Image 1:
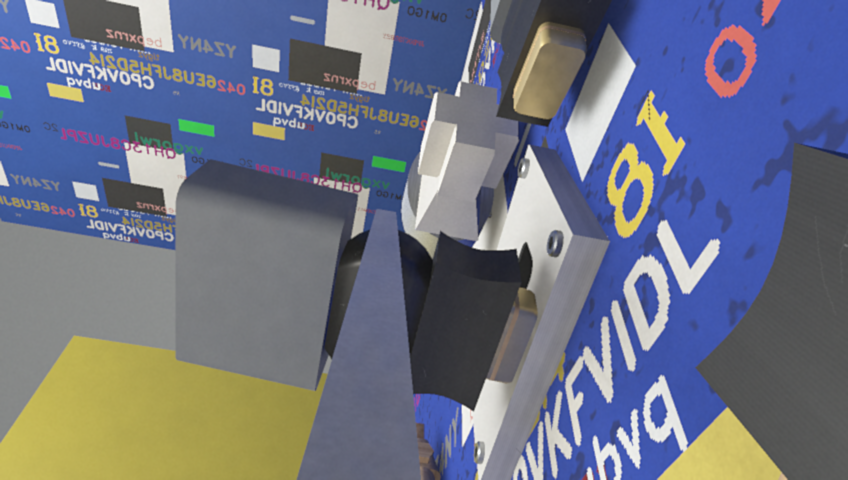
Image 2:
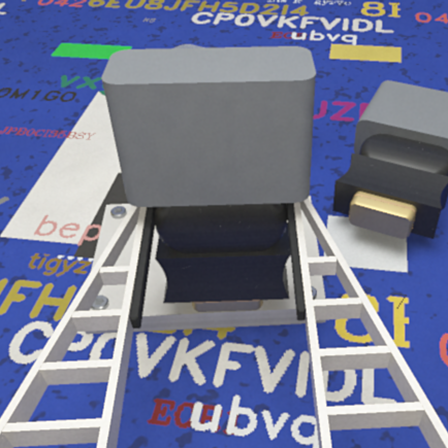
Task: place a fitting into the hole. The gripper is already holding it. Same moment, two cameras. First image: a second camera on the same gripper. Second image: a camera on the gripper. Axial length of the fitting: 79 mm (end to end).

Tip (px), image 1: [522, 338]
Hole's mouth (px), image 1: [515, 292]
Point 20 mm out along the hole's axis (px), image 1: [442, 280]
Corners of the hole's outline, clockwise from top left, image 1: [525, 238], [534, 266], [506, 346], [500, 314]
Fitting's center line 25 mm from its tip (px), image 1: [420, 314]
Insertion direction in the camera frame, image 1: [0.98, 0.17, 0.10]
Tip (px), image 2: [228, 299]
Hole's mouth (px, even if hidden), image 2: [230, 259]
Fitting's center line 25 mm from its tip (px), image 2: [223, 240]
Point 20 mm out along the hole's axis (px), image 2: [226, 217]
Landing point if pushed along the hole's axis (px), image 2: [228, 300]
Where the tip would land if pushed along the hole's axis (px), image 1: [525, 338]
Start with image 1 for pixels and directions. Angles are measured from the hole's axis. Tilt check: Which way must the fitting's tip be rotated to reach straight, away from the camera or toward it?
The tip must be rotated 3° away from the camera.
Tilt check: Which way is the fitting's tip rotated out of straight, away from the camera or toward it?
The tip is rotated 3° toward the camera.
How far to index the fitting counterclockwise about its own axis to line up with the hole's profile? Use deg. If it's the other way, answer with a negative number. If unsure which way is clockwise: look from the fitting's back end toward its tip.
0
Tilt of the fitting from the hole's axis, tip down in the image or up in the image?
Down
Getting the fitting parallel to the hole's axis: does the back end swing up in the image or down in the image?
Down
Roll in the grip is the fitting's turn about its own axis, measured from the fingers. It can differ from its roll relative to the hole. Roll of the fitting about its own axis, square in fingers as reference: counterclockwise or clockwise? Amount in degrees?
0°
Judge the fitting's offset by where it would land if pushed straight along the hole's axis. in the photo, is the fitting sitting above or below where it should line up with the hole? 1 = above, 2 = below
2
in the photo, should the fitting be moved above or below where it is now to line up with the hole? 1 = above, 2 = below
1
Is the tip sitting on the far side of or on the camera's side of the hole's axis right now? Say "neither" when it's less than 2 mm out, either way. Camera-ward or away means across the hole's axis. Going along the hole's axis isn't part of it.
Camera's side
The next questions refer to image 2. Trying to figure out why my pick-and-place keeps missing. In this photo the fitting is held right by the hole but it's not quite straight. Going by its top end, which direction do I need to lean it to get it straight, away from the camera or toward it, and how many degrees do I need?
Toward the camera, 5°
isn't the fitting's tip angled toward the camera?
yes
